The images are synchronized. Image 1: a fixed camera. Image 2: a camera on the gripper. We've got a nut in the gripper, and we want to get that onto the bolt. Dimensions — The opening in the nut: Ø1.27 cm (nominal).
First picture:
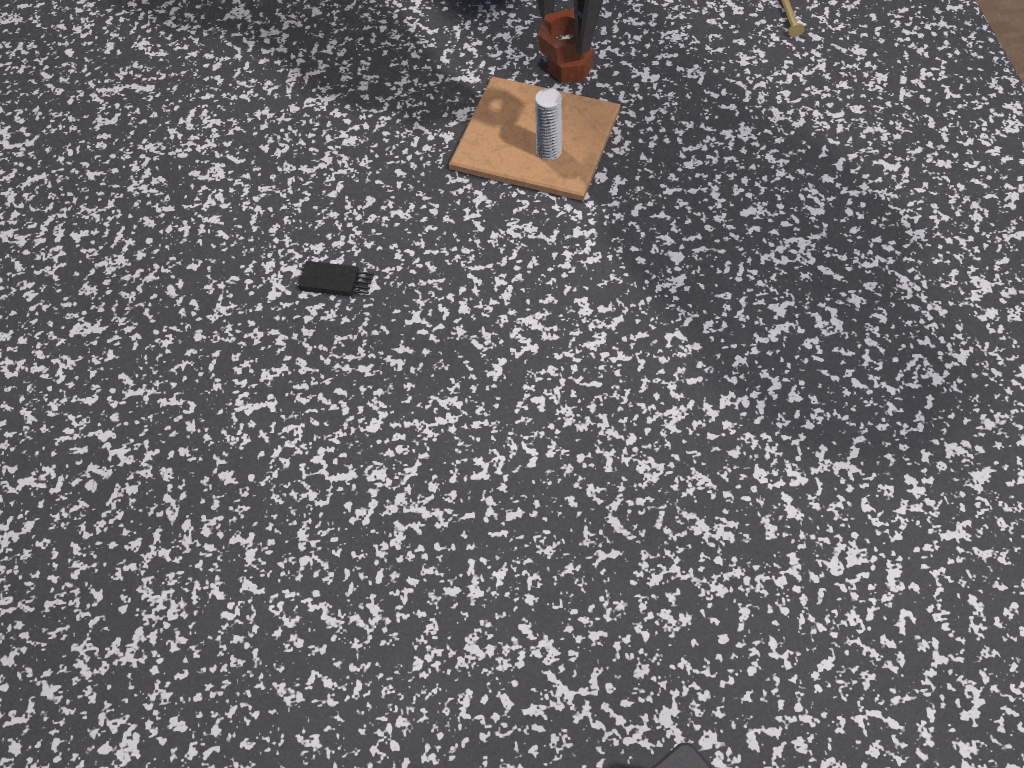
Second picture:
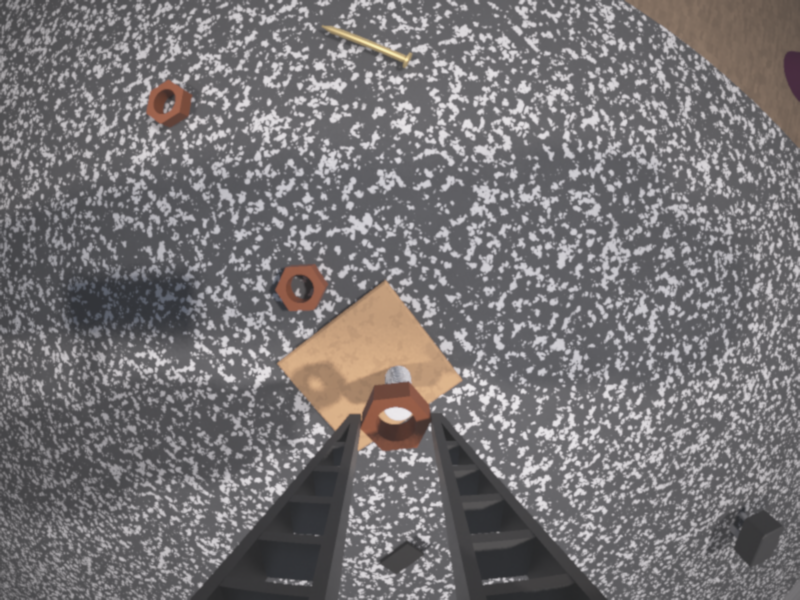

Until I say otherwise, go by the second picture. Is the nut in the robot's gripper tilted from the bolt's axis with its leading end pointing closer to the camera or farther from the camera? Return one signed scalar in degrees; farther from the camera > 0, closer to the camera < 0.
-6
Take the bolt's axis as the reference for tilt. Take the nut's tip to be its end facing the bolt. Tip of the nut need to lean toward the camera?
No
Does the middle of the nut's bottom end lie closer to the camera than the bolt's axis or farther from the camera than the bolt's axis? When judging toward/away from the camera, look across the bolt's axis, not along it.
closer
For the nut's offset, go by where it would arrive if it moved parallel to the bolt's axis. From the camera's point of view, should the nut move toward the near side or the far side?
Toward the far side.
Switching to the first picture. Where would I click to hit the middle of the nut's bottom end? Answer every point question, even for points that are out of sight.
x=565, y=45
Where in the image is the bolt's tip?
x=548, y=97
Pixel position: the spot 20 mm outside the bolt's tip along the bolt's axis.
x=547, y=62
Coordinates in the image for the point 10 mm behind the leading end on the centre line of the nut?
x=563, y=28
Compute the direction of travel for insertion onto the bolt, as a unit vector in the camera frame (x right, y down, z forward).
[0.04, 0.52, 0.85]
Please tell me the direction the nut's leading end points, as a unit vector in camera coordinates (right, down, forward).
[0.12, 0.46, 0.88]
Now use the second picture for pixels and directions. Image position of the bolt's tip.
x=398, y=407
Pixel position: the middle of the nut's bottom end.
x=395, y=408
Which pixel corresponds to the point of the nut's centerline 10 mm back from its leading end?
x=395, y=424
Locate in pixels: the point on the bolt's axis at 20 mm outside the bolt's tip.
x=399, y=431
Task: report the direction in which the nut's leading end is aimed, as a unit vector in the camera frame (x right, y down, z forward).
[-0.02, -0.29, 0.96]
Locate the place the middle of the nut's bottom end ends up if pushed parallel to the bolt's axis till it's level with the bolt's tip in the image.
x=395, y=383
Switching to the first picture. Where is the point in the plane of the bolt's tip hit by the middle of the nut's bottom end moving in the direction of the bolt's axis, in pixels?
x=565, y=85
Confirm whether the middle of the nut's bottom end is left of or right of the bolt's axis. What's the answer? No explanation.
right
